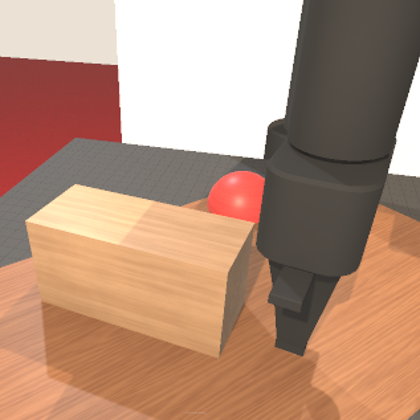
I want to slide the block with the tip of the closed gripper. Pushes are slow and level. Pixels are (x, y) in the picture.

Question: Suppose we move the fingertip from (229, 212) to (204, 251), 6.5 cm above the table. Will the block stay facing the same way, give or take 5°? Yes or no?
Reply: No
